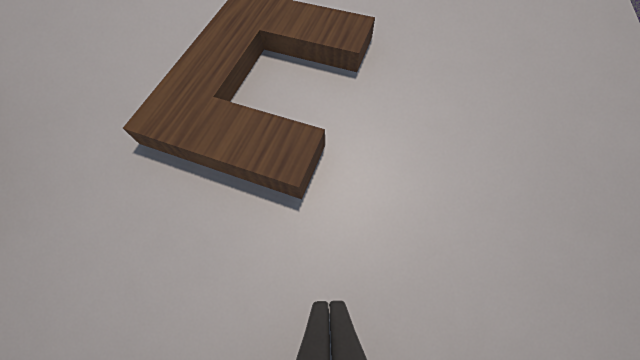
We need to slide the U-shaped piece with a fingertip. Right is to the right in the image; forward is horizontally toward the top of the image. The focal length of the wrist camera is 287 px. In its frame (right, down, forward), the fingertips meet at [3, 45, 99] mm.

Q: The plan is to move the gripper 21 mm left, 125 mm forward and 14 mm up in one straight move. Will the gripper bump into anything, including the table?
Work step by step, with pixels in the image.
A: Path of the gripper's tip: [329, 309] to [282, 33]
Height above the table: 5 mm to 20 mm
After 43 mm, a finger hits the U-shaped piece at [298, 186].
Answer: Yes.
